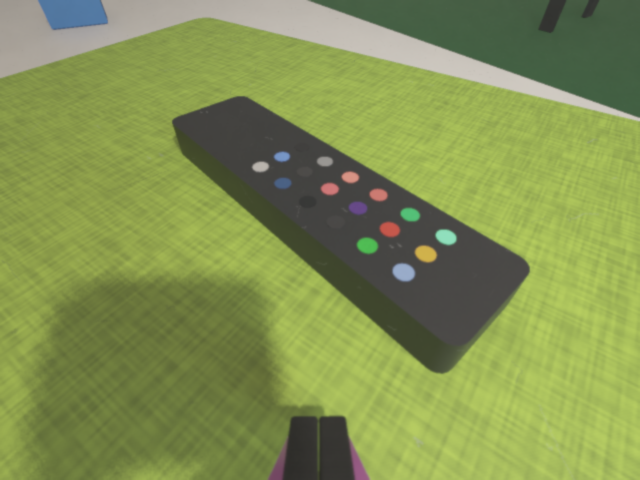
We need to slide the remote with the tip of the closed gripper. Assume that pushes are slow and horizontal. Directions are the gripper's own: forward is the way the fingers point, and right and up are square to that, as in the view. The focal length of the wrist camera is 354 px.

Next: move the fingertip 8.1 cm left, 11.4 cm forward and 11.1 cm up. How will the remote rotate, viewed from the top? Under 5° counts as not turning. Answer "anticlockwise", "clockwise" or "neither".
neither
